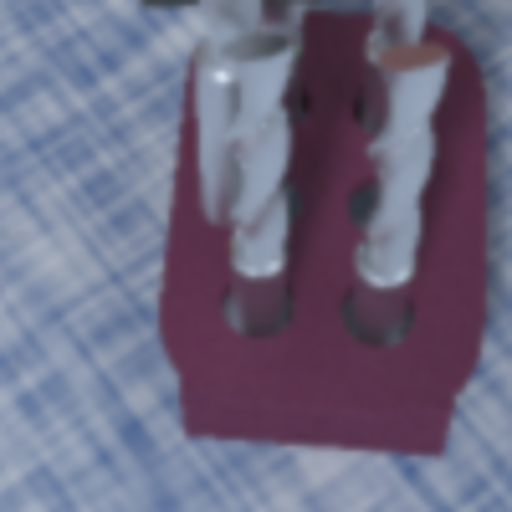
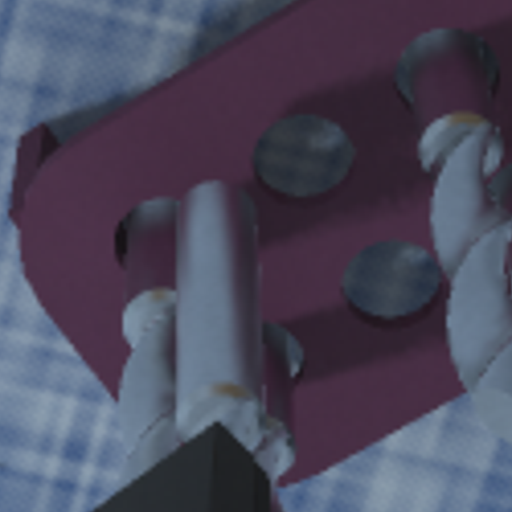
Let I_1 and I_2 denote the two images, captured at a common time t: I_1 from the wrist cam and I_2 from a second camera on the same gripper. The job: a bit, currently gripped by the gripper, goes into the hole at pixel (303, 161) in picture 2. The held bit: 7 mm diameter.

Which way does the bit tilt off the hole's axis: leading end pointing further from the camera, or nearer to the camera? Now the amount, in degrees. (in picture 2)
1° nearer
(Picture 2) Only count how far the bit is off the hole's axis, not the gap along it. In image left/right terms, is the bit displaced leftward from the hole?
Yes
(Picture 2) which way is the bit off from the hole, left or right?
left
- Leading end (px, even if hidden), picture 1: (230, 206)
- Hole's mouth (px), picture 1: (267, 199)
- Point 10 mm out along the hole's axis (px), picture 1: (267, 162)
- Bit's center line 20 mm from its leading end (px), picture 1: (228, 126)
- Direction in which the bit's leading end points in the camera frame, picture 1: [0.02, 0.55, 0.84]
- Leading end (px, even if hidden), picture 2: (216, 213)
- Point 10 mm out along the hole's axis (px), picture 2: (307, 210)
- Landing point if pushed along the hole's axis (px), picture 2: (216, 163)
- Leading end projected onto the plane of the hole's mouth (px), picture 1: (231, 242)
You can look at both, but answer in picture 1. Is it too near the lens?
Yes
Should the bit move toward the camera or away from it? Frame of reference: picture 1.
away
